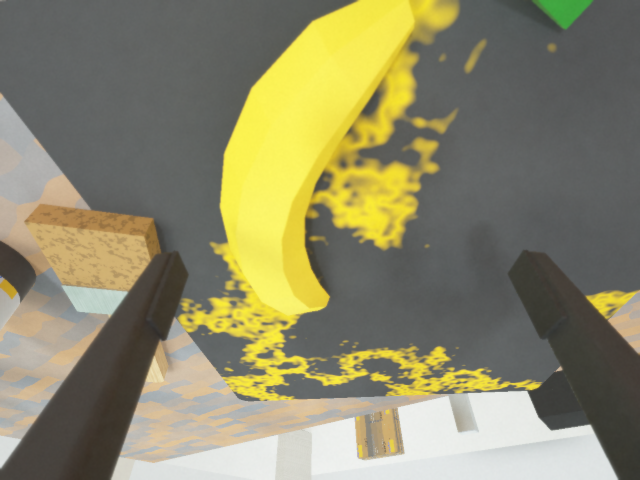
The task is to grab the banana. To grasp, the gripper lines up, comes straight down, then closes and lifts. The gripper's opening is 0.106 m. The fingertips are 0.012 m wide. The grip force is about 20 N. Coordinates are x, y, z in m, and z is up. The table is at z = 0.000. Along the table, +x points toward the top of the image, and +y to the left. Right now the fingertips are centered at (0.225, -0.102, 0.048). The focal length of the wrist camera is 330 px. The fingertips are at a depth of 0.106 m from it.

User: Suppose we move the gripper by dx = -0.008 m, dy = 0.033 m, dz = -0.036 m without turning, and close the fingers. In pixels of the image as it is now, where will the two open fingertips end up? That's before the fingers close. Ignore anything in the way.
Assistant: (135, 209) and (391, 208)

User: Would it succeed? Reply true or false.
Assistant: true

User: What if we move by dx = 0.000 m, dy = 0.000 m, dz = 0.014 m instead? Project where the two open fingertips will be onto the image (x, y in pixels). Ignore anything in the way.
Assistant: (170, 299) and (534, 298)

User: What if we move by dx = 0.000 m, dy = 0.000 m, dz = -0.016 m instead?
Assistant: (196, 228) and (496, 227)
